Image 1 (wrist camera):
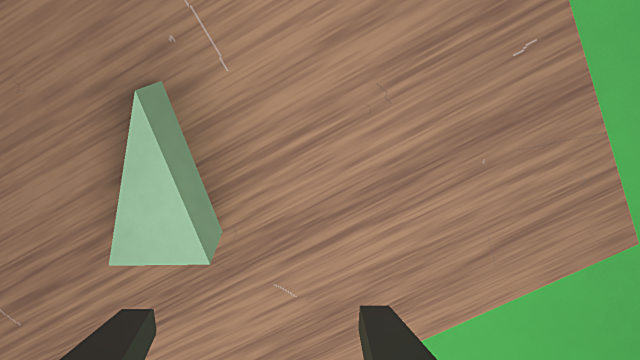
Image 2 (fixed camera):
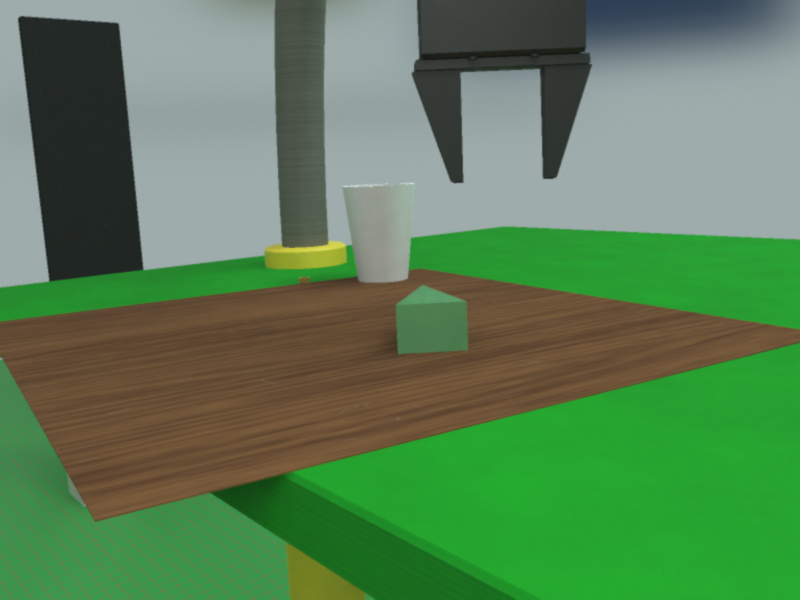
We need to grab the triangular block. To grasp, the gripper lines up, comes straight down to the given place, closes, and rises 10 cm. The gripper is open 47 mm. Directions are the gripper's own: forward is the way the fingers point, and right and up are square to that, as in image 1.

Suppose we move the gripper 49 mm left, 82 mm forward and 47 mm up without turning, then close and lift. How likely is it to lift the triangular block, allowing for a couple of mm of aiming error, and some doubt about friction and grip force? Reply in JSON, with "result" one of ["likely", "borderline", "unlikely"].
{"result": "borderline"}

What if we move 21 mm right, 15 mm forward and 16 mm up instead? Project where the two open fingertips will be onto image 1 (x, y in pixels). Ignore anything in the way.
[253, 227] and [436, 226]

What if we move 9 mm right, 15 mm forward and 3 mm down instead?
[211, 292] and [385, 290]
